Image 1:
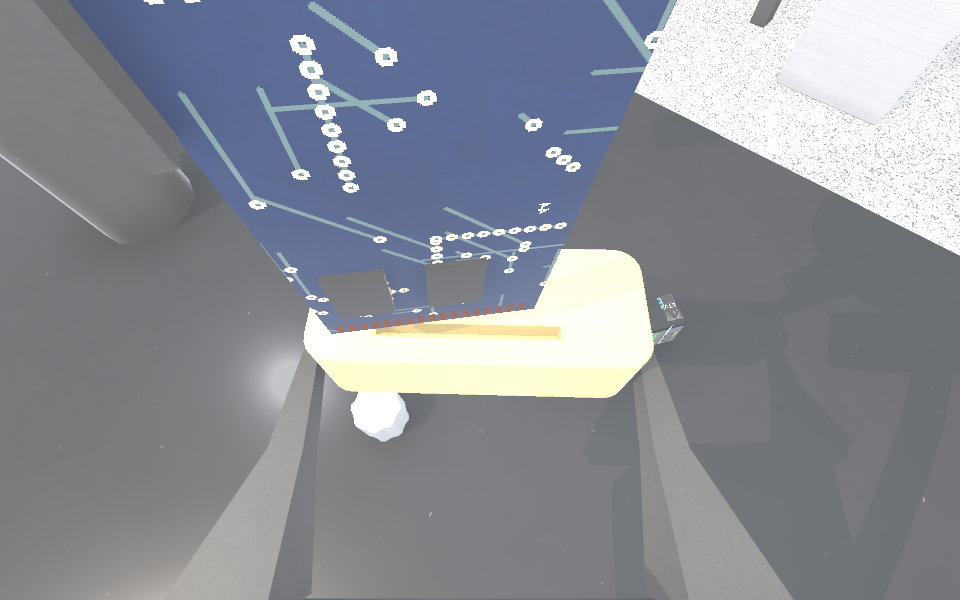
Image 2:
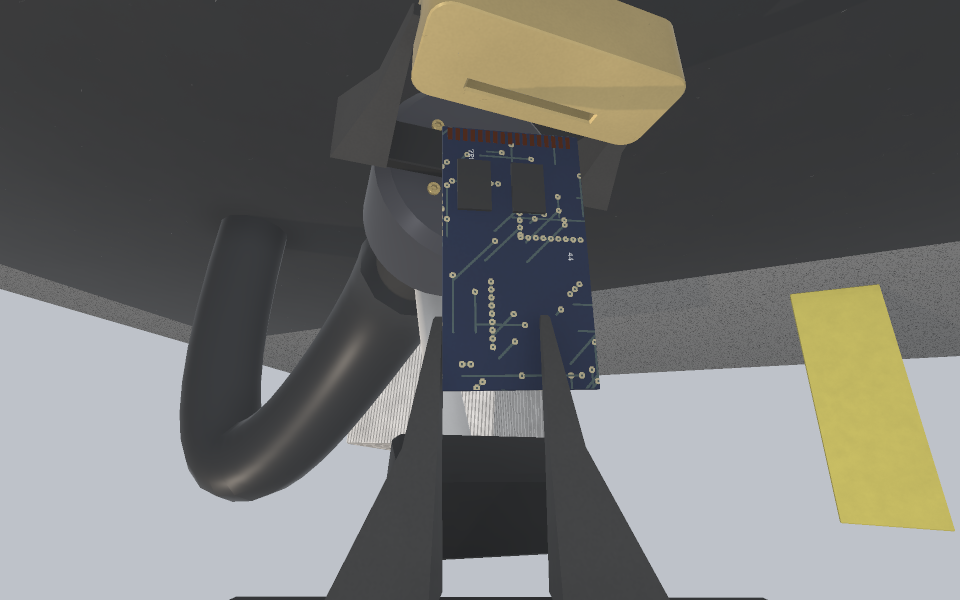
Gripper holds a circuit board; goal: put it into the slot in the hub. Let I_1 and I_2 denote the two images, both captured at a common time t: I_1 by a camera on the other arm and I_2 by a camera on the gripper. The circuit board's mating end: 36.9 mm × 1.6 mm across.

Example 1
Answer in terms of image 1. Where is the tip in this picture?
(434, 317)
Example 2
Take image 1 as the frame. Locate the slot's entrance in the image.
(468, 329)
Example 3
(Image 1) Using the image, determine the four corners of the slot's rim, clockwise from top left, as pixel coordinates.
(376, 320), (561, 325), (561, 338), (374, 333)
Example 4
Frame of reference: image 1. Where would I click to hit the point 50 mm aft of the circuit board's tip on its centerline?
(414, 116)
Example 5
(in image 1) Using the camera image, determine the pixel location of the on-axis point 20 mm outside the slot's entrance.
(466, 281)
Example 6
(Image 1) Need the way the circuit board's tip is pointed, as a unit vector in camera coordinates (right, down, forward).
[-0.05, 0.39, 0.92]
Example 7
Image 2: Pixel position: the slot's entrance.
(532, 102)
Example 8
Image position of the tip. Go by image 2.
(510, 133)
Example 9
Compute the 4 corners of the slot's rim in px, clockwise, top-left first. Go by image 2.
(468, 80), (594, 115), (589, 122), (465, 88)
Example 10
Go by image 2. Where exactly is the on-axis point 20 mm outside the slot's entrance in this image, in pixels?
(536, 162)
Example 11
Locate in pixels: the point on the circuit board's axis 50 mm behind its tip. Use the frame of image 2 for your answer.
(519, 314)
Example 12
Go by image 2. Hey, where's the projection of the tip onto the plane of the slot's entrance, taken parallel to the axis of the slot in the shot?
(509, 103)
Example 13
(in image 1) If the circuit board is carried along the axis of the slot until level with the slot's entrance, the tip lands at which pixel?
(438, 339)
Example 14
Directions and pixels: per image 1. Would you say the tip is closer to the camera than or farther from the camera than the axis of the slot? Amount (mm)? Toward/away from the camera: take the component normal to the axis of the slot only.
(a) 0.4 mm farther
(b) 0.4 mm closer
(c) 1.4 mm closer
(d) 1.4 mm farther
c
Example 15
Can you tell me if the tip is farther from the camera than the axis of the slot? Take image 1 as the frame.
No
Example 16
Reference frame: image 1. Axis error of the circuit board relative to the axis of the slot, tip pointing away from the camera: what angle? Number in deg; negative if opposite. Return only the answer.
6
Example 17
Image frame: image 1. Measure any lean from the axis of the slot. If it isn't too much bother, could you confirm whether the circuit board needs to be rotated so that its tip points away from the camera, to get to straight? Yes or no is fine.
No
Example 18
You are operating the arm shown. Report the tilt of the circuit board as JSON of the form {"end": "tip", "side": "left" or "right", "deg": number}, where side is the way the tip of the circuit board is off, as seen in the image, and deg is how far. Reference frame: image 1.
{"end": "tip", "side": "left", "deg": 2}
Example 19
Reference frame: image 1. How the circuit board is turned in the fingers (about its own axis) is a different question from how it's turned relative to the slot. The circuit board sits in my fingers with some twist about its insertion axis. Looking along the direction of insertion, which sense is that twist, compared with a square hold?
Clockwise
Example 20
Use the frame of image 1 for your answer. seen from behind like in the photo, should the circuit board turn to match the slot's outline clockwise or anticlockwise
clockwise
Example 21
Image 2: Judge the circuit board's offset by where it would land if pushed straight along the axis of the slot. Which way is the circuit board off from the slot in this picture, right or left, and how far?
Left, 6.3 mm
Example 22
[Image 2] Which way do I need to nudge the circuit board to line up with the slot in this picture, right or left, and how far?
Right, 6.3 mm
